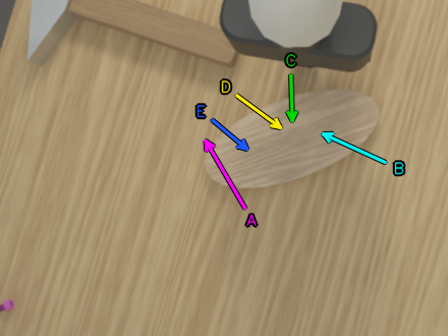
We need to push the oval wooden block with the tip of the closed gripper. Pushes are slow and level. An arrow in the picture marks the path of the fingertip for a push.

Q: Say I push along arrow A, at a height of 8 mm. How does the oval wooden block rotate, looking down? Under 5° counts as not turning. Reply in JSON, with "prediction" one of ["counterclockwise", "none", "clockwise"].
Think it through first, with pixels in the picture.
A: The push goes from (244, 207) to (205, 141).
In the picture, it goes mostly up.
The center of mass is at (292, 139).
The push's line passes left of the center of mass.
Pushing up, left of the center of mass, turns it clockwise.
Answer: {"prediction": "clockwise"}
